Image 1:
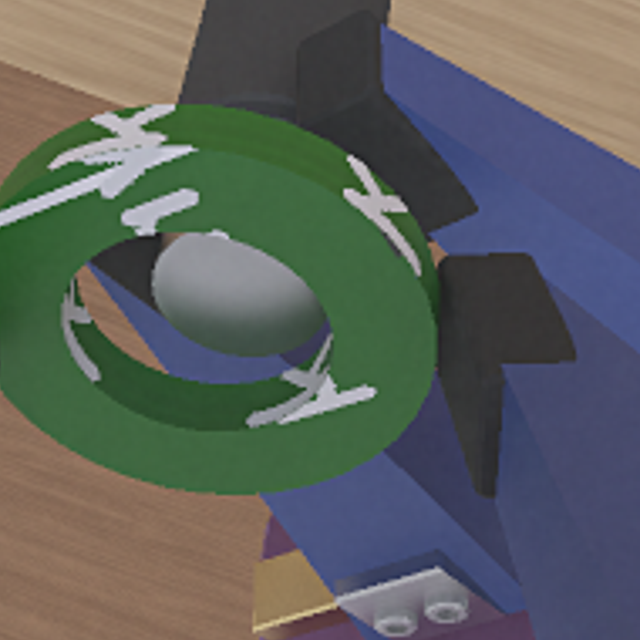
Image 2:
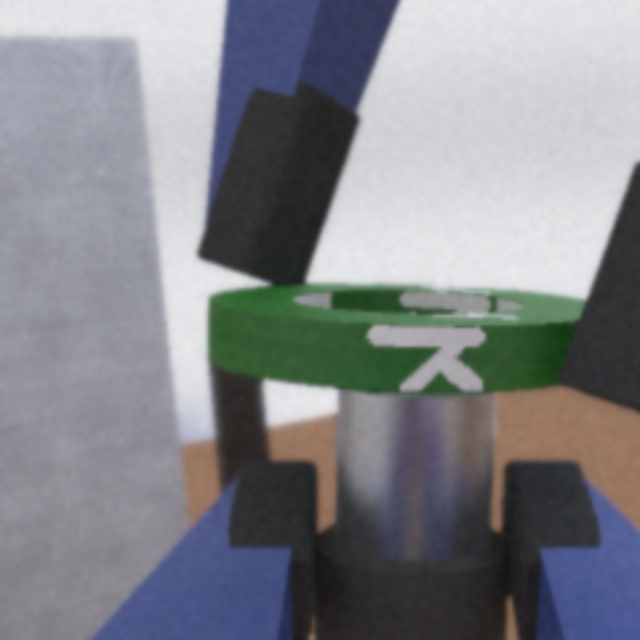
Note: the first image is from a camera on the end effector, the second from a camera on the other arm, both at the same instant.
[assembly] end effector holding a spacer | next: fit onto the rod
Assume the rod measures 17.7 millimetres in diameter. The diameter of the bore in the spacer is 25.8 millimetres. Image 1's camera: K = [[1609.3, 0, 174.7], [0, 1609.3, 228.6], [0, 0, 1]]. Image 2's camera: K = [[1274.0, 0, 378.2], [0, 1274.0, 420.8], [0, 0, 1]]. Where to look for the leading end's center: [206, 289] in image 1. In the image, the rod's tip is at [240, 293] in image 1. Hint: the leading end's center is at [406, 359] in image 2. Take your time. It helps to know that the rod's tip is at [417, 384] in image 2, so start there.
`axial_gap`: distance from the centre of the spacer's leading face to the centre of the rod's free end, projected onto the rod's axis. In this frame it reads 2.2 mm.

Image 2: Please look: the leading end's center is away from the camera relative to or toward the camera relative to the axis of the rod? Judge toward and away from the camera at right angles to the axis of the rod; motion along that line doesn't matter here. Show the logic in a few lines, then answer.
Image 2: leading end at [406, 359], rod at [417, 384]
Image 1: leading end at [206, 289], rod at [240, 293]
Let g be the gap along the axis, d the offset away from image 2's camera, and s the offset to the right in image 2
s ≈ -1.3 mm
In image 2 it looks 2.8 mm out along the axis: 0.99 g + 0.17 d = 2.8
In image 1 it looks -3.3 mm across the axis (right is positive): -0.68 d + 0.73 s = -3.3
Solving: g = 2.2 mm, d = 3.5 mm
=> away
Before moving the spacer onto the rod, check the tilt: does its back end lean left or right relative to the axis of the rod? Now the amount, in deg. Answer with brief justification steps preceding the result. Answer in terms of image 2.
Leading end at [406, 359]
10 mm back along its center line: [409, 270]
If it were straight, that would be at [408, 270]
The difference has a component of 0.2 px right
At about 8.98 px/mm, that's 0.2 / 8.98 = 0.0 mm
Its back end leans asin(0.0 / 10) = 0° that way
=> 0 degrees
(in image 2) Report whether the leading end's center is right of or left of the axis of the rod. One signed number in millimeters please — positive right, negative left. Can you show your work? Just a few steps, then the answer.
Leading end at [406, 359], rod at [417, 384]
Gap along the axis ≈ 2.2 mm
Pushed straight on, it lands at [405, 378]
Its miss has a component of 11.5 px left
Scale that way ≈ 8.94 px/mm
Offset = 11.5 / 8.94 = 1.3 mm
=> -1.3
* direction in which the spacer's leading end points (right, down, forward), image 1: [0.17, -0.64, 0.75]
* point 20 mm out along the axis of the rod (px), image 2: [422, 200]
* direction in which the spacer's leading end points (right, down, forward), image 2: [-0.03, 0.98, 0.20]
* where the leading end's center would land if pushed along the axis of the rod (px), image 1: [210, 274]
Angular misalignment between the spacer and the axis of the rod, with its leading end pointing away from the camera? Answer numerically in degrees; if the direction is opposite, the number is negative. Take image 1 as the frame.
0
